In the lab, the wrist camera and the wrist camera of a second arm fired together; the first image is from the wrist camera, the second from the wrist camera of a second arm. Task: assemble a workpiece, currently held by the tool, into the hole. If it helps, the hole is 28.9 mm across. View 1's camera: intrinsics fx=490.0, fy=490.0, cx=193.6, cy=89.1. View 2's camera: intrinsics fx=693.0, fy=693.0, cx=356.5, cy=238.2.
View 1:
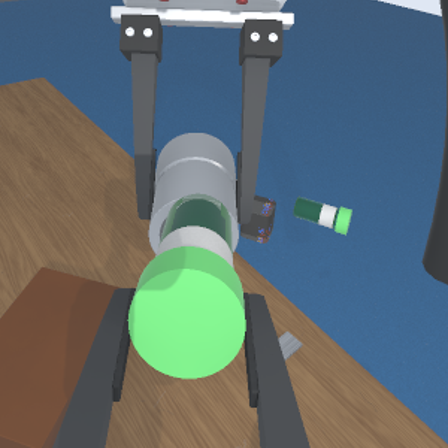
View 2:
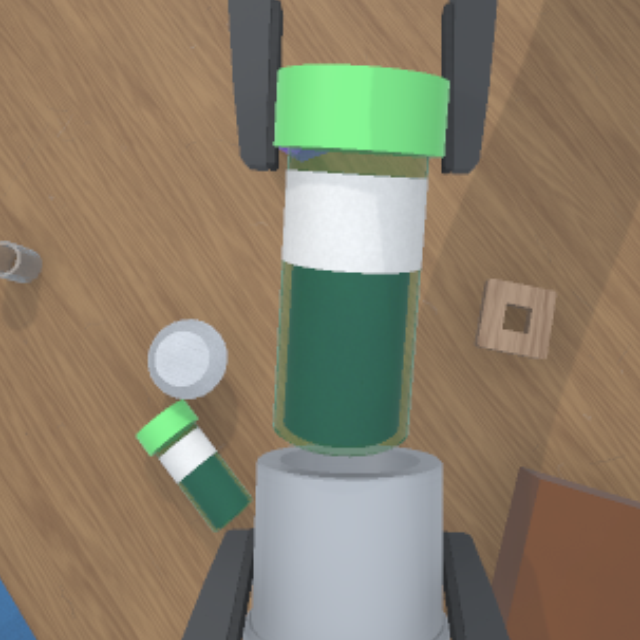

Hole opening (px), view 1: (193, 236)
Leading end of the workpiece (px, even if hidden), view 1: (198, 224)
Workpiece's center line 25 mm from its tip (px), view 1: (195, 252)
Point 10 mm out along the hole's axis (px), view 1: (193, 251)
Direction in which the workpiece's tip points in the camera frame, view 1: [0.06, -0.13, 0.99]
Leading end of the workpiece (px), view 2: (340, 431)
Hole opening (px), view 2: (349, 458)
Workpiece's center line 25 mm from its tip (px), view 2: (349, 302)
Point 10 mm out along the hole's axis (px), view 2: (350, 409)
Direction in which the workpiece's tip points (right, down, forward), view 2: [-0.07, 0.99, 0.10]
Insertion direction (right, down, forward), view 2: [-0.02, 0.99, -0.13]
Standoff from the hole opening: 7.1 mm
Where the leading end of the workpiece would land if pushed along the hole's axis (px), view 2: (339, 469)
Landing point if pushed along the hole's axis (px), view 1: (199, 213)
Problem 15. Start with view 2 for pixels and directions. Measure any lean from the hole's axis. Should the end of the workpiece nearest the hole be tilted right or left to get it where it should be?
right
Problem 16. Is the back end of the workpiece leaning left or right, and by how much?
Right, 3°
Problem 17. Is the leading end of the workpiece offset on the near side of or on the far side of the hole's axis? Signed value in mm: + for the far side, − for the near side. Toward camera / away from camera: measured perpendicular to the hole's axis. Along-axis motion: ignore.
-11.2
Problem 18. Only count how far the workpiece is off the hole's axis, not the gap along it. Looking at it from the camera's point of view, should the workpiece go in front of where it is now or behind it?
behind
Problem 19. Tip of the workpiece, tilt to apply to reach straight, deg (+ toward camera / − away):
13°
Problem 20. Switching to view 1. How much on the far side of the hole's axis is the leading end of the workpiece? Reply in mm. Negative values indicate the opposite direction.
-11.1
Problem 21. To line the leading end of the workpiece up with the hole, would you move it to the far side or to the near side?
Far side
